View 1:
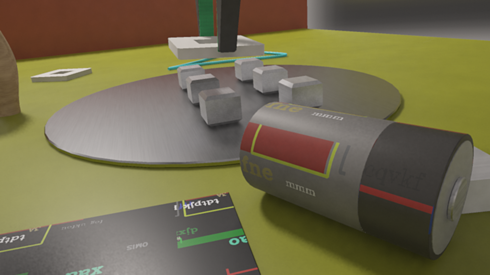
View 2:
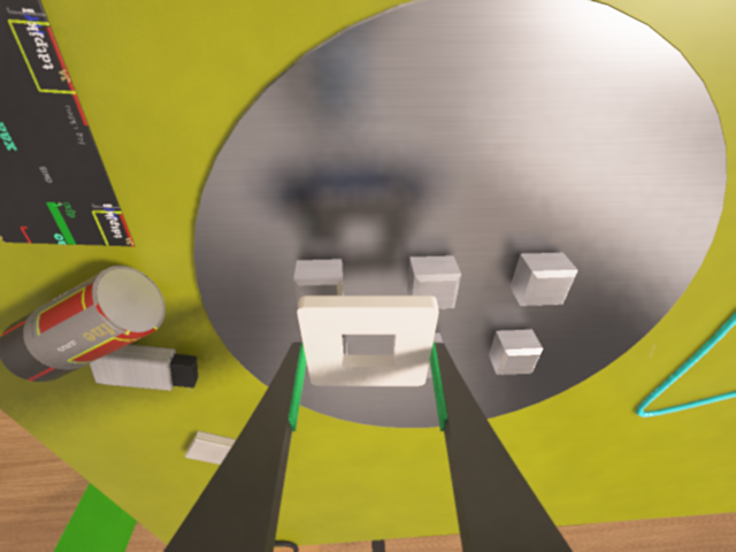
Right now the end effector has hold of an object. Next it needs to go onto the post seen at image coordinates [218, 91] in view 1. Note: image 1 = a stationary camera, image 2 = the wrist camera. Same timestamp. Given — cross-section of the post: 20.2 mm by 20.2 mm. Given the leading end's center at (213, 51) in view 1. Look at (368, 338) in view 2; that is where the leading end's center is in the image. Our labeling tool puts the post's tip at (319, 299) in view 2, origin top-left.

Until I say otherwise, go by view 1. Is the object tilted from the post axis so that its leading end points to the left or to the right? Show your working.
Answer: Leading end at (213, 51)
10 mm back along its center line: (213, 34)
If it were straight, that would be at (211, 34)
The difference has a component of 1.2 px to the right
At about 1.67 px/mm, that's 1.2 / 1.67 = 0.7 mm
Its back end leans asin(0.7 / 10) = 4° that way, so its leading end points to the left
Answer: left
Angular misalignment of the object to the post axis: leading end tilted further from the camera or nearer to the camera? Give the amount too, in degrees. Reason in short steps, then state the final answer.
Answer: If it were straight, the object would be seen about 83° from end-on
It's seen about 81° from end-on
Its back end leans 83 - 81 = 2° nearer to the camera, so its leading end points further from the camera
Answer: 2 degrees further
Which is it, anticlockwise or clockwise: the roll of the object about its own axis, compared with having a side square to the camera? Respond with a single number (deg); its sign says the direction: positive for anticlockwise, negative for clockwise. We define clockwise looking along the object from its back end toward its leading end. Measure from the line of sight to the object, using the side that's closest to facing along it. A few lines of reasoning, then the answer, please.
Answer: Across its leading end, its midline runs from (173, 53) to (251, 49)
Square to the camera, that would run from (172, 51) to (253, 50)
So it's rolled about 12° anticlockwise
Answer: 12
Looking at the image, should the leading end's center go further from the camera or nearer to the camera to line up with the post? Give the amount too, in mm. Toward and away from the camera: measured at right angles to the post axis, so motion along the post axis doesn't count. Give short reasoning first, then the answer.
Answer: View 1: leading end at (213, 51), post at (218, 91)
View 2: leading end at (368, 338), post at (319, 299)
Let g be the gap along the axis, d the offset away from view 1's camera, and s the offset to the right in view 1
s ≈ -0.2 mm
In view 1 it looks 24.6 mm out along the axis: 0.97 g + 0.22 d = 24.6
In view 2 it looks 20.7 mm across the axis (right is positive): 1.0 d - 0.06 s = 20.7
Solving: g = 20.7 mm, d = 20.7 mm
Answer: 20.7 mm nearer
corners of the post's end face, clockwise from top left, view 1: (201, 90), (228, 86), (235, 92), (207, 96)
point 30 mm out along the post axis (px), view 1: (212, 37)
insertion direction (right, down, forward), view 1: [0.08, 0.93, 0.36]
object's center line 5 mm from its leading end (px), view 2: (368, 349)
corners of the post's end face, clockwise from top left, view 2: (298, 285), (336, 284), (338, 312), (302, 313)
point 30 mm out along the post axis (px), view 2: (314, 353)
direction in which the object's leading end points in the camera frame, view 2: [0.00, -0.66, 0.75]
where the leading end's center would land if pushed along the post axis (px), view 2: (365, 304)
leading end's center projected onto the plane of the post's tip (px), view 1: (217, 84)
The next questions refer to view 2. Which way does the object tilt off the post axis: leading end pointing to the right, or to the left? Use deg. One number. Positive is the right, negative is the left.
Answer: 3
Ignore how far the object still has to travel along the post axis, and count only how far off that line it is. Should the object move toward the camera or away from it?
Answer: toward
